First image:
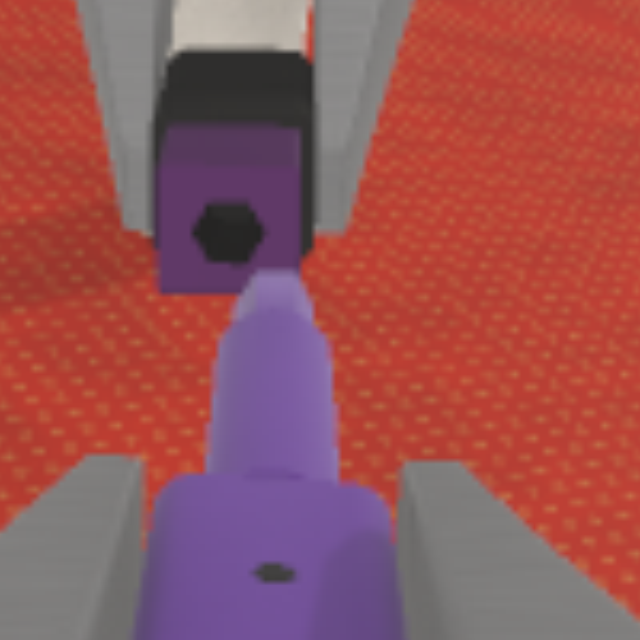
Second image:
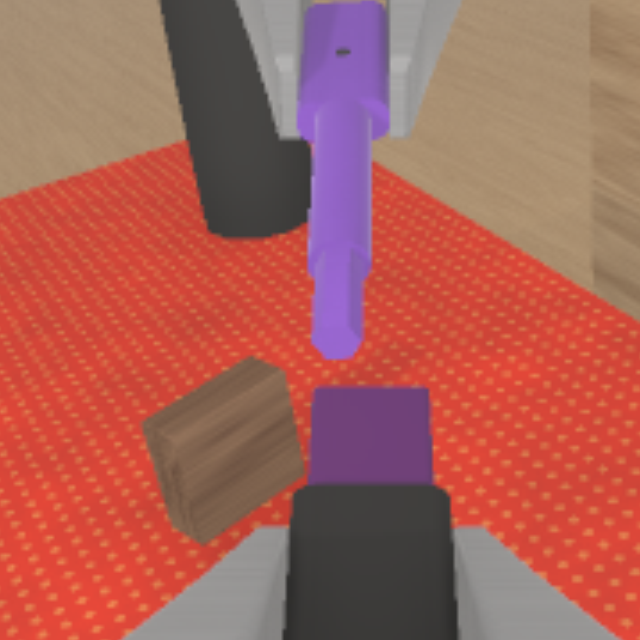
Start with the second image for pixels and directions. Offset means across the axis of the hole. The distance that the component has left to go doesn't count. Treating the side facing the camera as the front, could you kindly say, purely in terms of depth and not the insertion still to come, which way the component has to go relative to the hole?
Toward the front
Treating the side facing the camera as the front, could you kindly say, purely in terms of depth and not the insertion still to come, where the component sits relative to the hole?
Behind it
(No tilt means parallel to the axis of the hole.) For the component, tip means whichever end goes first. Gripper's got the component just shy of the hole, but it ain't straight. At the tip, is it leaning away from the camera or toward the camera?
Away
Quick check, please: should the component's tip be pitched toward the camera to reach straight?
Yes
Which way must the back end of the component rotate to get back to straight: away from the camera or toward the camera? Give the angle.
Away from the camera, 1.7°
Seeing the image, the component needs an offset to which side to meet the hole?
The right
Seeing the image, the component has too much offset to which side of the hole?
The left
